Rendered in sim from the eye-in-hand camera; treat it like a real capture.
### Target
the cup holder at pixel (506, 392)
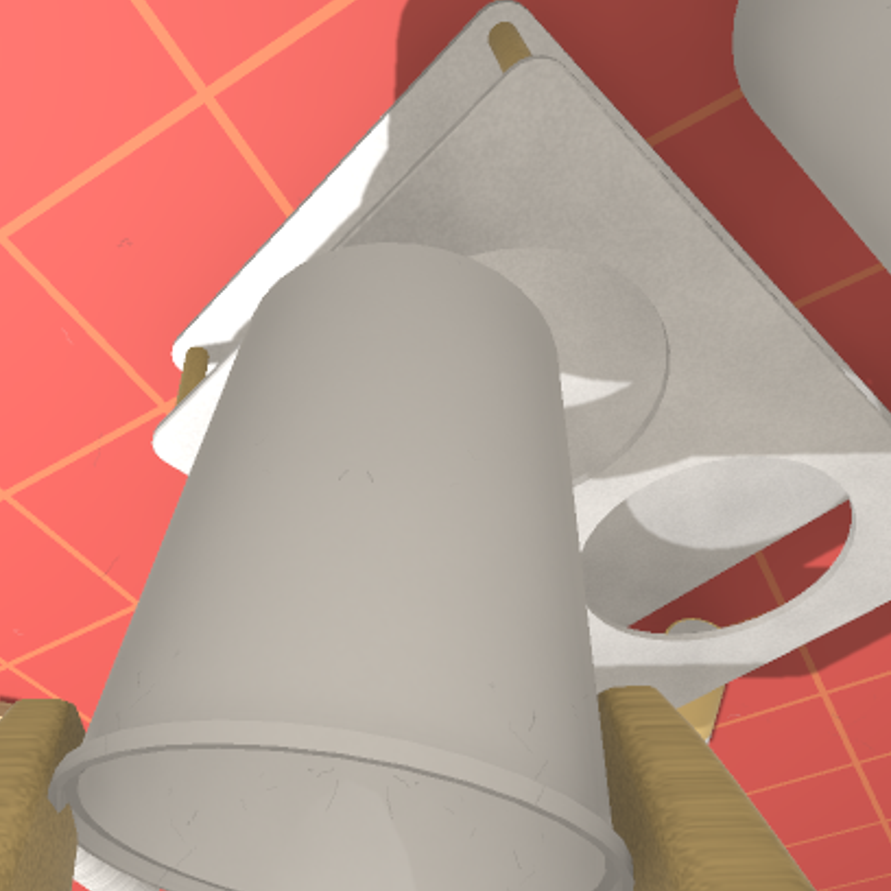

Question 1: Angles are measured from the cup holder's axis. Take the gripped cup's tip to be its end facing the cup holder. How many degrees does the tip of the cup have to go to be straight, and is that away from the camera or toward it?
6°, away from the camera
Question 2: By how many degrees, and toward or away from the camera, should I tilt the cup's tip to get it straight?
6 degrees, away from the camera.
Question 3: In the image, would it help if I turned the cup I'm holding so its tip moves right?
No
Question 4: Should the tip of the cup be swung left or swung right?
It should be swung left.
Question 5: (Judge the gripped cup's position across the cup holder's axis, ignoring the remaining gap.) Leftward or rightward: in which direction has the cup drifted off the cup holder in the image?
Leftward
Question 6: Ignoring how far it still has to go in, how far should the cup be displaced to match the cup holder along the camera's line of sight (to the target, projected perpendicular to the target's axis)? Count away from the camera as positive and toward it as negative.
+18 mm
